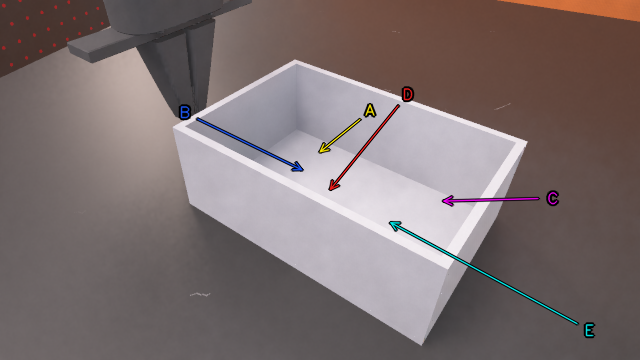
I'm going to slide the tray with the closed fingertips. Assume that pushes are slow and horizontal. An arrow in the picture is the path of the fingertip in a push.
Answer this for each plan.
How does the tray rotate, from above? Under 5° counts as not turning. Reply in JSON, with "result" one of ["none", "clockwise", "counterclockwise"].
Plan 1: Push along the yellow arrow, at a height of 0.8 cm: {"result": "counterclockwise"}
